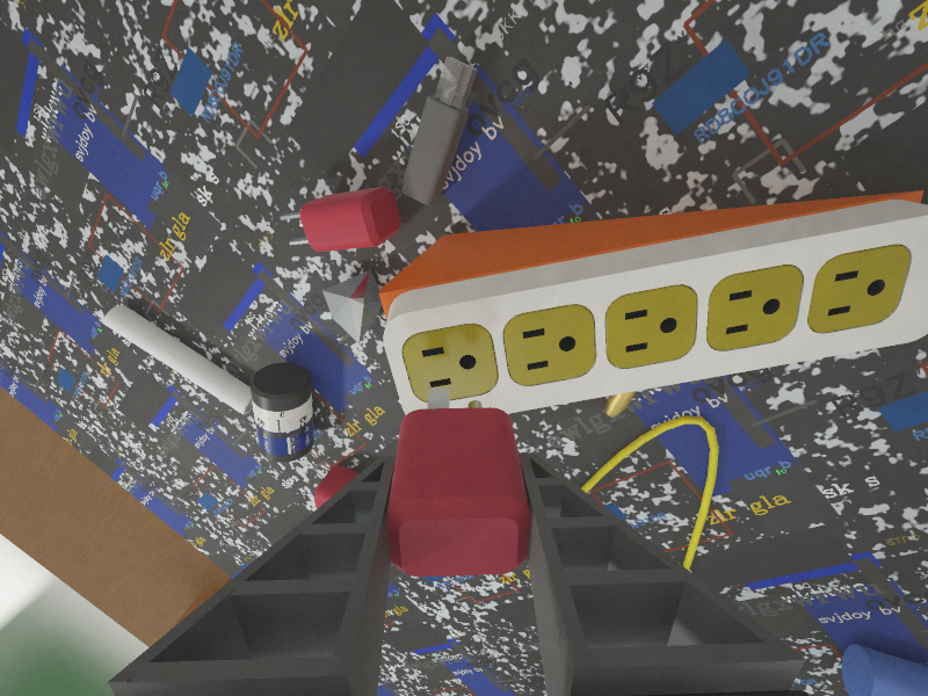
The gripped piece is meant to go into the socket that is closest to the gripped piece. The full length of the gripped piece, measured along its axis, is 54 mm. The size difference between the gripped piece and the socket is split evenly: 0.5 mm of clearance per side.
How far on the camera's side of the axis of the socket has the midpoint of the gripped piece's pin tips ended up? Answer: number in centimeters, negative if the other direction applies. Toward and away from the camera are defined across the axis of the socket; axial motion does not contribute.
-0.37

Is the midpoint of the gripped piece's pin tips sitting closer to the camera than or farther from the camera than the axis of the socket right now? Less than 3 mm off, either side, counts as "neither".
farther

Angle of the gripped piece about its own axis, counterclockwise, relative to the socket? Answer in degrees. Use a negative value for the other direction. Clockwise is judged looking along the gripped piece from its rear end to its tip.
-10

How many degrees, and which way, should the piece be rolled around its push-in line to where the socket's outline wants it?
10° counterclockwise.

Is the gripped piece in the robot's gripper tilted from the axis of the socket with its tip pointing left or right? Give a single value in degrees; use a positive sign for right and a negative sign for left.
1
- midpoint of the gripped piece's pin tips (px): (456, 406)
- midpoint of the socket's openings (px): (451, 365)
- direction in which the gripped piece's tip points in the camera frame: [-0.03, -0.45, 0.89]
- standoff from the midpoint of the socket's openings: 1.97 cm
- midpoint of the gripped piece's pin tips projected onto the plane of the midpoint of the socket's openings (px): (454, 374)
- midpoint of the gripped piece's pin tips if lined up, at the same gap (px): (452, 396)
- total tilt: 2°
